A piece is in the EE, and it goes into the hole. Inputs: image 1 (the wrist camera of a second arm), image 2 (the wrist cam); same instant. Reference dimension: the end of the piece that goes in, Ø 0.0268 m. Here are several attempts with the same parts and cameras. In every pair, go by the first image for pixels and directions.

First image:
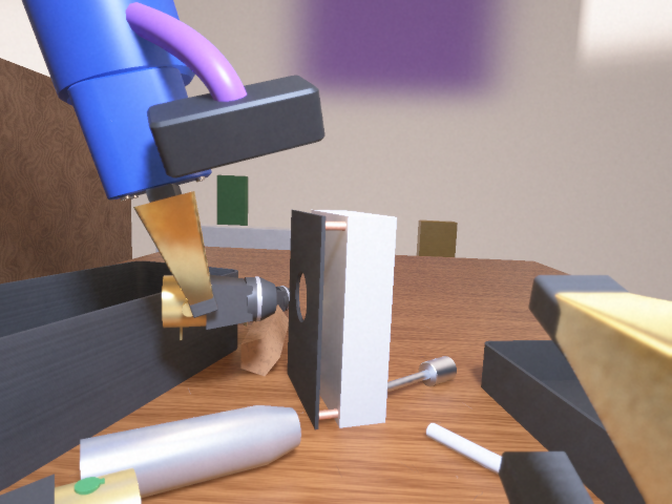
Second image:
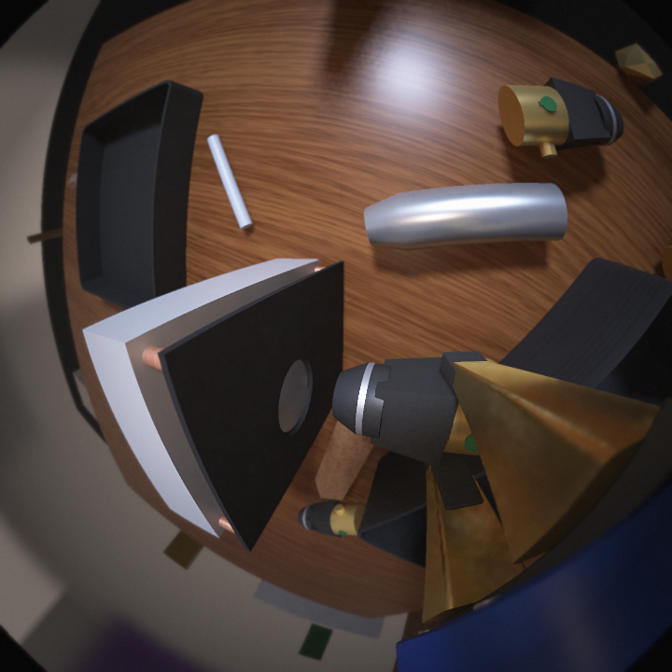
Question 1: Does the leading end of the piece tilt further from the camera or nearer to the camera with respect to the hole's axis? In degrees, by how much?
0°
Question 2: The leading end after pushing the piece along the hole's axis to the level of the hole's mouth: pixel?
[302, 297]
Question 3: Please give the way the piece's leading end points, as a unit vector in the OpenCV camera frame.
[0.95, 0.00, 0.31]

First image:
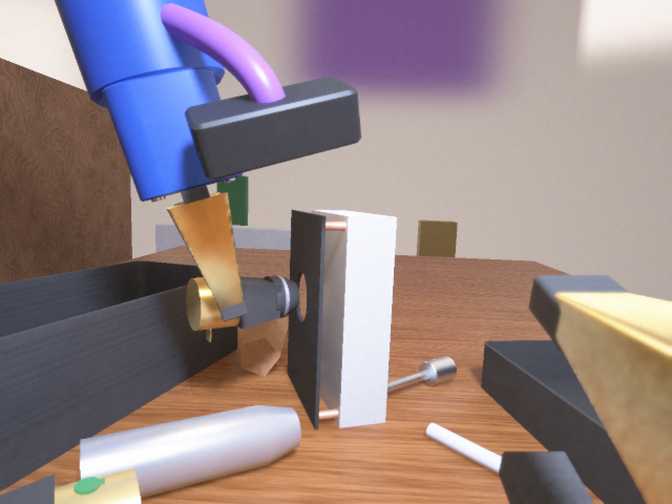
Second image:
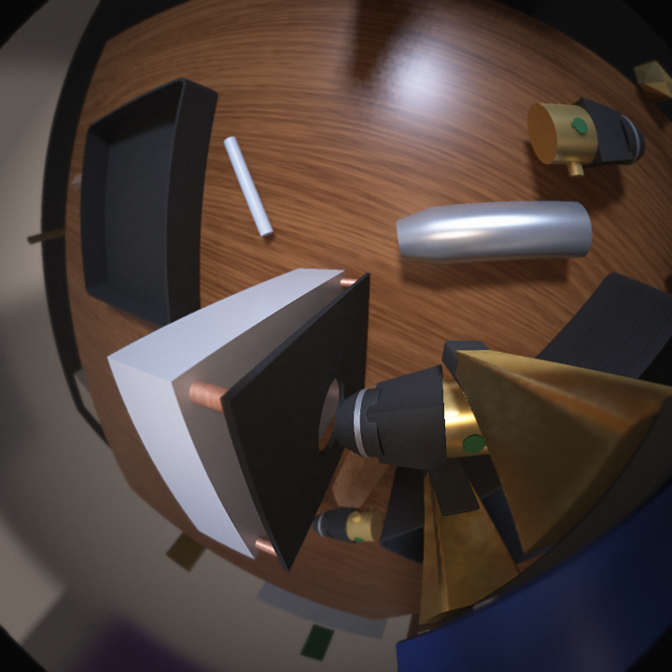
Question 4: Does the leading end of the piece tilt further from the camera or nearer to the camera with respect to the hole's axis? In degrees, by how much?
16° further
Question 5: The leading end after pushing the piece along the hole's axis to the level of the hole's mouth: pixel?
[300, 295]
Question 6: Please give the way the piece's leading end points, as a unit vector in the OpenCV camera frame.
[0.83, -0.03, 0.56]
